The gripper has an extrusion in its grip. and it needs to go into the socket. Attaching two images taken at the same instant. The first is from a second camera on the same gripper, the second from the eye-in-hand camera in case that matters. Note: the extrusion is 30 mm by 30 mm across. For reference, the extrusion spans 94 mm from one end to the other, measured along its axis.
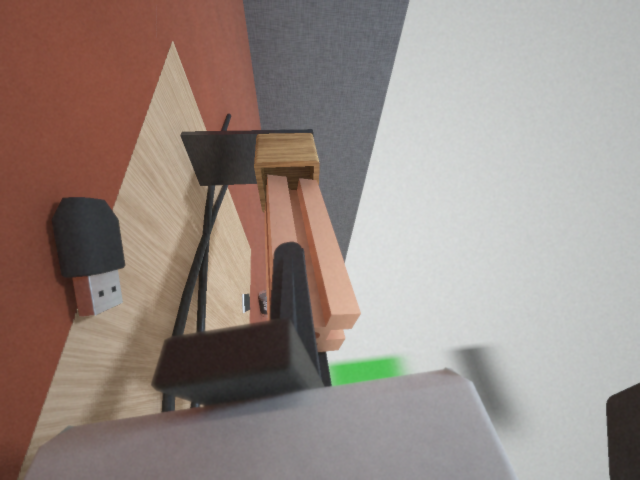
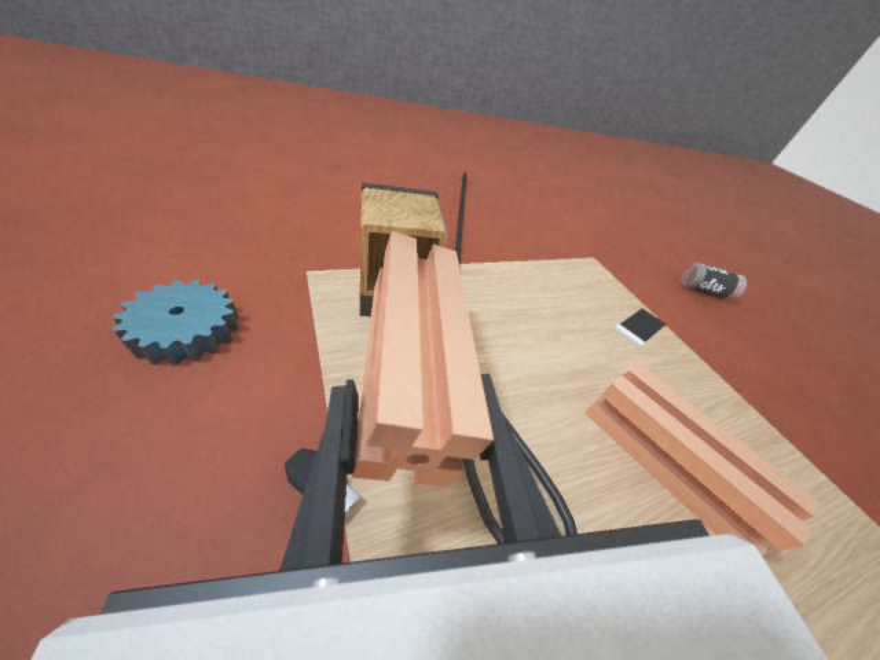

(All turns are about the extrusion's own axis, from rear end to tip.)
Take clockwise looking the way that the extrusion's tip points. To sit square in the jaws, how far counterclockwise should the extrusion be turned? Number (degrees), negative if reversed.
21
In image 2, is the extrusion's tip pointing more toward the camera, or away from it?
Away
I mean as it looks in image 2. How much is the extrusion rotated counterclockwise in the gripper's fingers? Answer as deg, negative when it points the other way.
-21
